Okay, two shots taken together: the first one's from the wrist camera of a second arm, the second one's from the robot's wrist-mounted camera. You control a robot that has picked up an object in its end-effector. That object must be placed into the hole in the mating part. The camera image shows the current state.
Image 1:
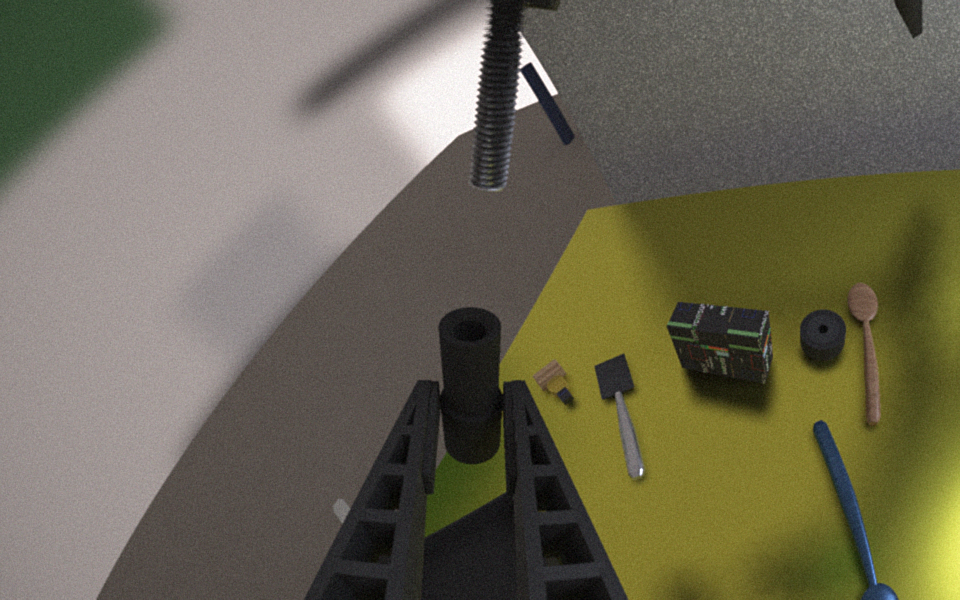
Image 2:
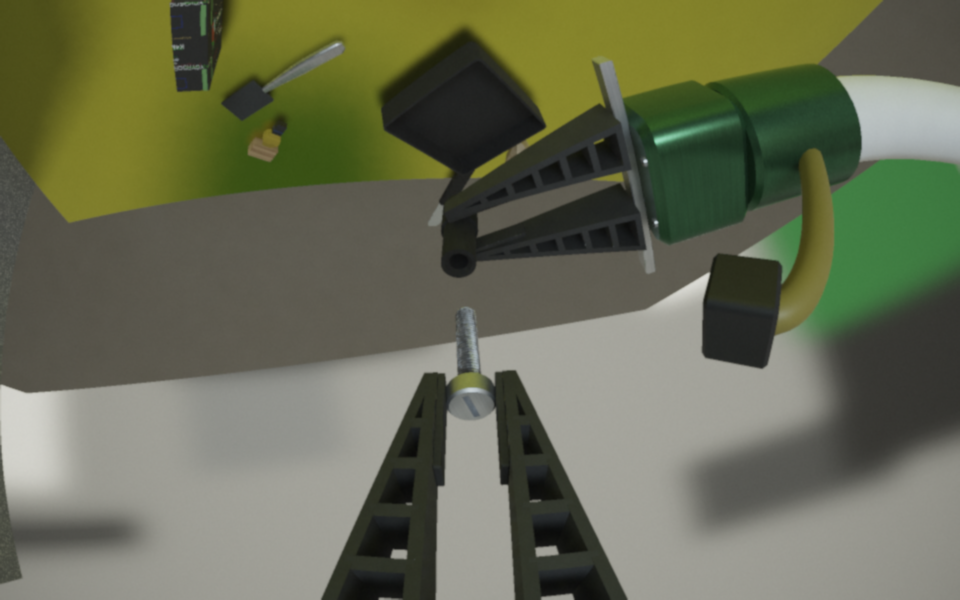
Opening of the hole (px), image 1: (469, 325)
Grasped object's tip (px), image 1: (487, 184)
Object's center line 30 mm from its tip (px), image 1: (503, 38)
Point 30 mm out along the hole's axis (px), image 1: (468, 223)
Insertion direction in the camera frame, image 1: [0.00, 0.82, 0.58]
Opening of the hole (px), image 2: (458, 263)
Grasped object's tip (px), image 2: (465, 314)
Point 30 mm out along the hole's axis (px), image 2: (457, 306)
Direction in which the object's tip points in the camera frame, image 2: [-0.06, -0.57, 0.82]
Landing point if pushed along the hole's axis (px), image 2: (465, 253)
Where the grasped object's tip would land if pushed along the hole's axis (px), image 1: (485, 339)
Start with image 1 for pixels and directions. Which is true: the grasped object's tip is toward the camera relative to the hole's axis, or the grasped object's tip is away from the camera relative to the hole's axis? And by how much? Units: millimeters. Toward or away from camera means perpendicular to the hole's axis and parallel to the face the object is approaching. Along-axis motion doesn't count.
Toward, 6 mm
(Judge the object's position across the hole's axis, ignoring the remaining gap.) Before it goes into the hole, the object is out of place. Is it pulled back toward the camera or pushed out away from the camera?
Pulled back
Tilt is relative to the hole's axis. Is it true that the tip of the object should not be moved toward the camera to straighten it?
No
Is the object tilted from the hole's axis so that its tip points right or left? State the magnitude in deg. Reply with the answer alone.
Left, 5 deg
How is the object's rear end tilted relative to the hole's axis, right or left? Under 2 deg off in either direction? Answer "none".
Right
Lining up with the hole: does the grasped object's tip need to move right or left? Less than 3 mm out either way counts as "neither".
Left
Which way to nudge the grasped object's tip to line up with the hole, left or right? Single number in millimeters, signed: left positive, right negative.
+4
